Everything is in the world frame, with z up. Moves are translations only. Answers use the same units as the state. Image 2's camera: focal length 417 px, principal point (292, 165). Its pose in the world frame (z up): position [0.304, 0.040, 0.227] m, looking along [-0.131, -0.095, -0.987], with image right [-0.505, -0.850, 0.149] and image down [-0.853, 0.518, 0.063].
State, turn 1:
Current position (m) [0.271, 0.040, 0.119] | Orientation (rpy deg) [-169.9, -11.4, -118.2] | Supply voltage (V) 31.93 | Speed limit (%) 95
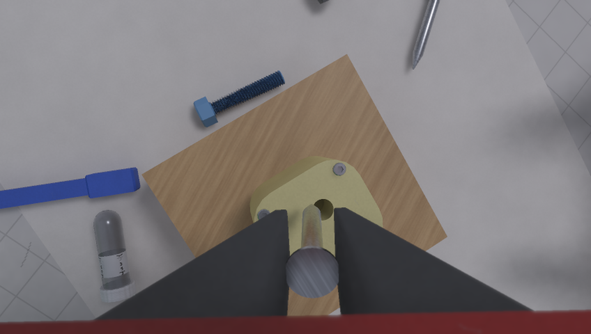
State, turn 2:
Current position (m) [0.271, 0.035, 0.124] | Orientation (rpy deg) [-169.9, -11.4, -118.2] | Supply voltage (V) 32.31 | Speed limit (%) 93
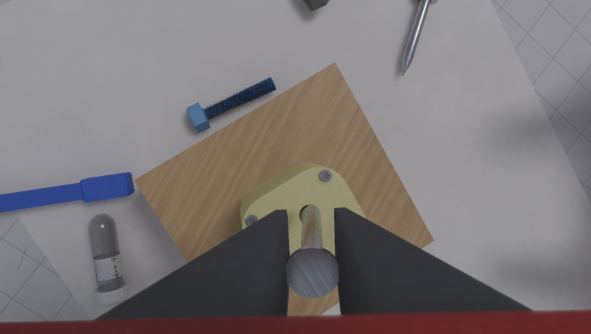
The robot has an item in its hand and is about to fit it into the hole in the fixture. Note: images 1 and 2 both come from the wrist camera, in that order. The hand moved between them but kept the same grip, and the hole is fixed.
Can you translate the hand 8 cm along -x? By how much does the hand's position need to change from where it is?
[-0.080, 0.000, 0.000]
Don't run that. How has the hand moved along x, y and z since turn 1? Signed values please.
[0.000, -0.005, 0.005]
